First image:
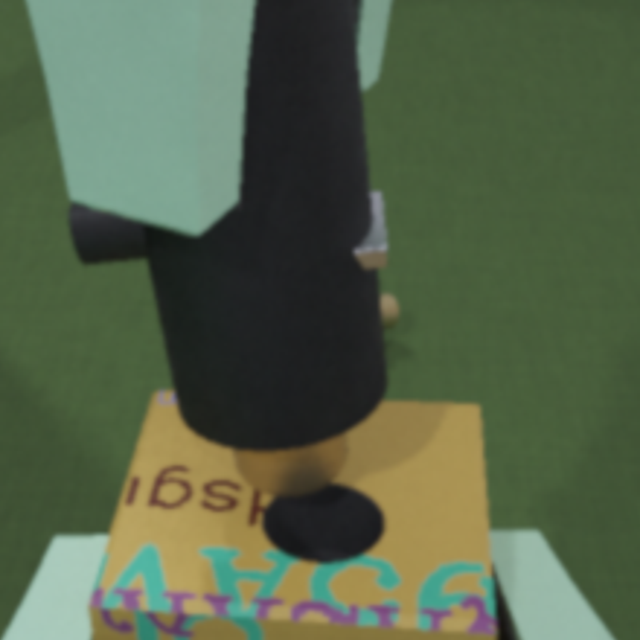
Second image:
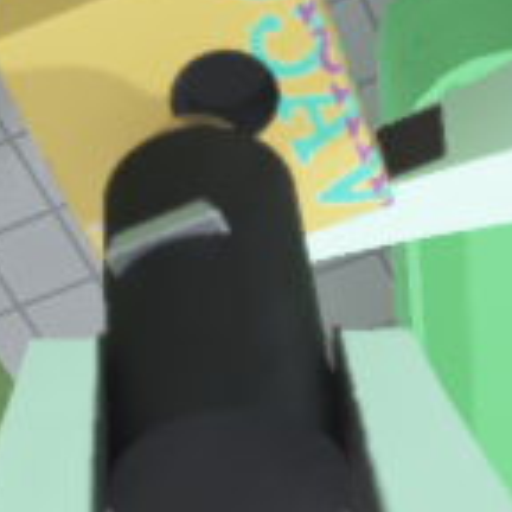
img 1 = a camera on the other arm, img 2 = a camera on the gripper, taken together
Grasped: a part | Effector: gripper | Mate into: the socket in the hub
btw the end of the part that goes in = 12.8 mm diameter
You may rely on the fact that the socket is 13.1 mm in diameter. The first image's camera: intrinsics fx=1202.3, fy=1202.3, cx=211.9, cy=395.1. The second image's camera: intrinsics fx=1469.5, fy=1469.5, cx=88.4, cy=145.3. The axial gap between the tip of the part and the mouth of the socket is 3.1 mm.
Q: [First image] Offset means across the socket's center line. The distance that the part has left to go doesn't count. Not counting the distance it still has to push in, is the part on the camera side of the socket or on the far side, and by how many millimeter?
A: On the far side, 6 mm.
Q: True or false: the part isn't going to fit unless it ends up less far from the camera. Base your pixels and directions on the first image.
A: True
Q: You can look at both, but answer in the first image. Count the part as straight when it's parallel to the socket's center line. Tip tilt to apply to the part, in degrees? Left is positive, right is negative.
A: +6°
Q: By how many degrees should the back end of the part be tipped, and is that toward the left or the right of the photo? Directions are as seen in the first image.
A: 6°, toward the right.
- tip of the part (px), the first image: (292, 465)
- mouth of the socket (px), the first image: (323, 521)
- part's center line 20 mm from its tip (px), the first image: (269, 310)
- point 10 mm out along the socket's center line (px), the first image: (323, 448)
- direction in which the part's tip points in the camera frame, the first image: [0.15, 0.83, 0.54]
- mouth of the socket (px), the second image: (224, 98)
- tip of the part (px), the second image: (194, 151)
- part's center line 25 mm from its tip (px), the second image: (208, 288)
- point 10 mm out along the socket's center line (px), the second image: (229, 139)
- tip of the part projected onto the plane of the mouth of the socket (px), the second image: (193, 139)
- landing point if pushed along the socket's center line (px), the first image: (293, 486)
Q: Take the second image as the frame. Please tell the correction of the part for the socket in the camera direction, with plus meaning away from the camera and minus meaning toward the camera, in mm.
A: -5 mm
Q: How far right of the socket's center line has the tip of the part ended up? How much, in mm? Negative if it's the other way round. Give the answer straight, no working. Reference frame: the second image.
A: -4
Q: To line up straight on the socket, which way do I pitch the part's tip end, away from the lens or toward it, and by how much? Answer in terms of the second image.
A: Away from the lens, 7°
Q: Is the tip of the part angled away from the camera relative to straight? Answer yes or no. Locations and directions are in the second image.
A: no
